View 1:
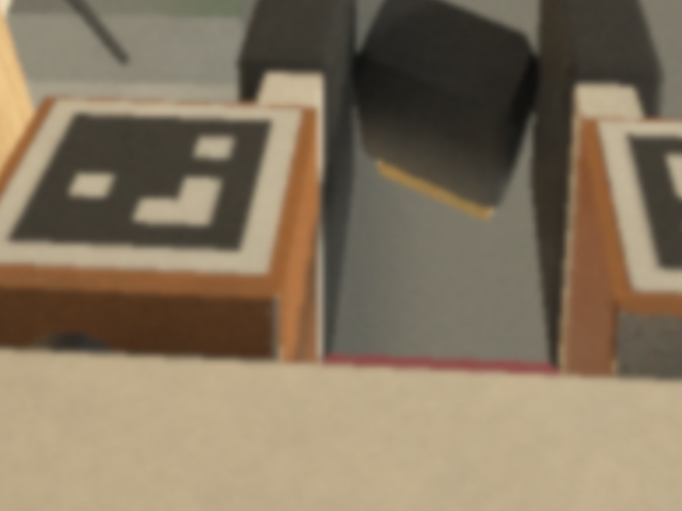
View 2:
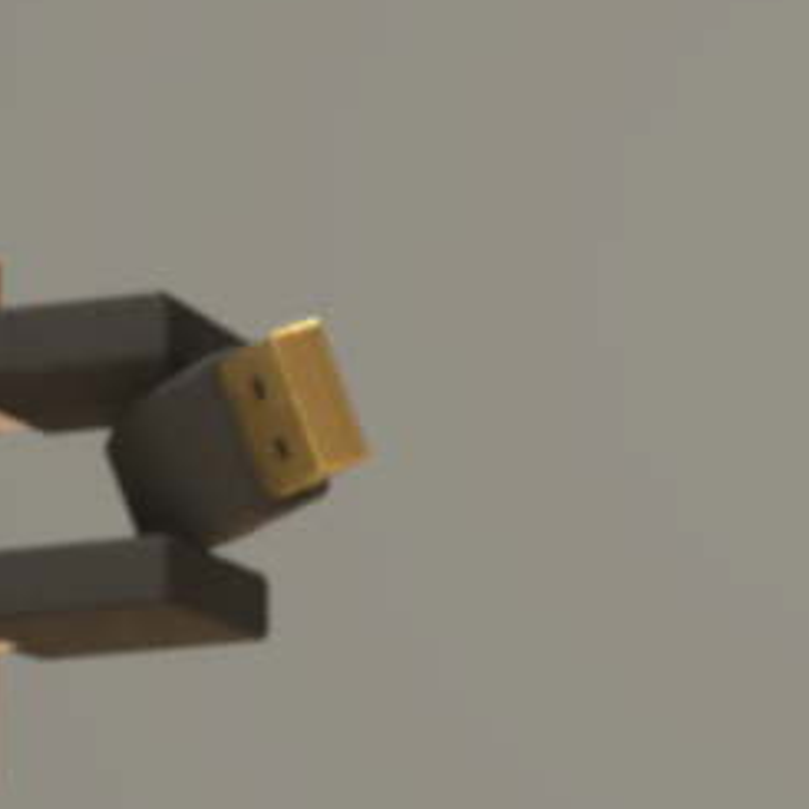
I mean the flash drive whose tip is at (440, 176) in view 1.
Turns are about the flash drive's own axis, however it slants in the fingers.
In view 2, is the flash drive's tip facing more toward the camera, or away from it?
Toward

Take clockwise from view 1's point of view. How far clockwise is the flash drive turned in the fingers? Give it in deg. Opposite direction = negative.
21
